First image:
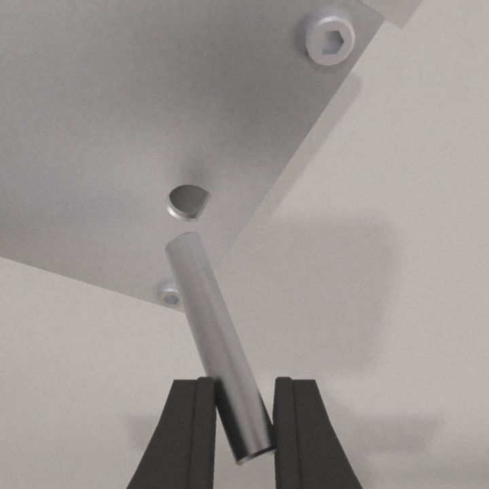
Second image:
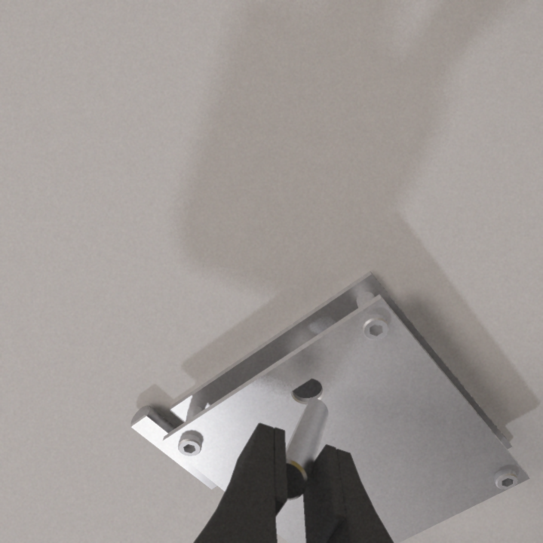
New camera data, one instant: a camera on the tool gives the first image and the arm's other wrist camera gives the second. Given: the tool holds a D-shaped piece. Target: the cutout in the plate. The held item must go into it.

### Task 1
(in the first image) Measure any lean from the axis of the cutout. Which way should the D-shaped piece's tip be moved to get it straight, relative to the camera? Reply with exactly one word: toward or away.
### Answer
away
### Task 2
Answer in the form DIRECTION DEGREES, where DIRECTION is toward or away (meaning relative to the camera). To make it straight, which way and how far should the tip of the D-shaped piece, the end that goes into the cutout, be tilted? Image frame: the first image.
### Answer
away 11
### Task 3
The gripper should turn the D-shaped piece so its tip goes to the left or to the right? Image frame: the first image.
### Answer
So the tip goes to the right.
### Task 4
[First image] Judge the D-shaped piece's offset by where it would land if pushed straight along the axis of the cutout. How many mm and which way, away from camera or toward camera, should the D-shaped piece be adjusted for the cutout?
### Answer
1.4 mm toward the camera.
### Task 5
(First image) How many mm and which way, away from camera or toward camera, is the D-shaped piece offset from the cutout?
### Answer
1.4 mm away from the camera.
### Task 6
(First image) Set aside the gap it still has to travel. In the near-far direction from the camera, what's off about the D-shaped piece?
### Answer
It's too far from the camera.
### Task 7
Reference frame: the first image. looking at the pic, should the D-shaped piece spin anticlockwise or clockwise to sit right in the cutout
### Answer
clockwise
